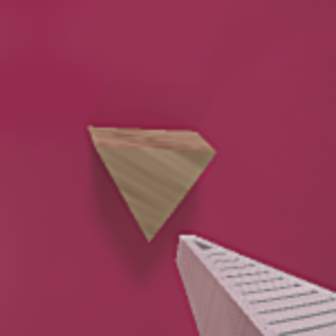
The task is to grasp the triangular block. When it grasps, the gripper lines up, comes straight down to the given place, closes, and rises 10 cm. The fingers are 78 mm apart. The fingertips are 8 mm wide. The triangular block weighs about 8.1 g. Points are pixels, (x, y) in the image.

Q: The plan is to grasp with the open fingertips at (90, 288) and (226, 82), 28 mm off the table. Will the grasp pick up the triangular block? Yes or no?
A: No
